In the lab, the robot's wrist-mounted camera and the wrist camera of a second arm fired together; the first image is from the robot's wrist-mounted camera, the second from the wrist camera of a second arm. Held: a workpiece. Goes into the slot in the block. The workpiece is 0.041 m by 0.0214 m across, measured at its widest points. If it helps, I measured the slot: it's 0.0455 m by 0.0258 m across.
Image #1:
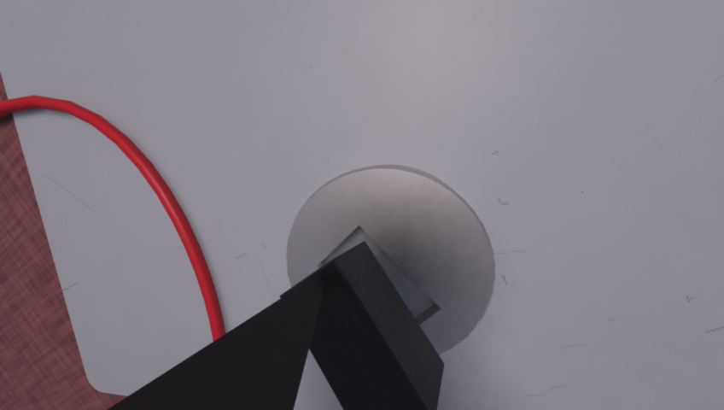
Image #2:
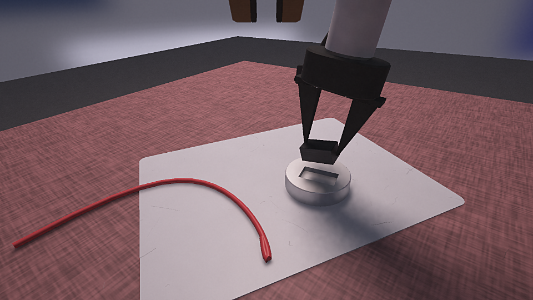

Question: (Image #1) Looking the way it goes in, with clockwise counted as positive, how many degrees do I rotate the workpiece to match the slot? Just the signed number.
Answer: -8
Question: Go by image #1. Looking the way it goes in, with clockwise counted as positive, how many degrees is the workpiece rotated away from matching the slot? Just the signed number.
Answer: +8
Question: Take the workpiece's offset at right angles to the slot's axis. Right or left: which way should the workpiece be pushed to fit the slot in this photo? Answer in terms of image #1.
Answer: It should be pushed to the left.
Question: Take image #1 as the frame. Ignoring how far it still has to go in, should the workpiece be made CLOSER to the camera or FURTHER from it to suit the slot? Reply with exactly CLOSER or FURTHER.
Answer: FURTHER
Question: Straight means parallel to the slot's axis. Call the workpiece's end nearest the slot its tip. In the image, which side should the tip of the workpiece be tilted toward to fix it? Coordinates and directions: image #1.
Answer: Left
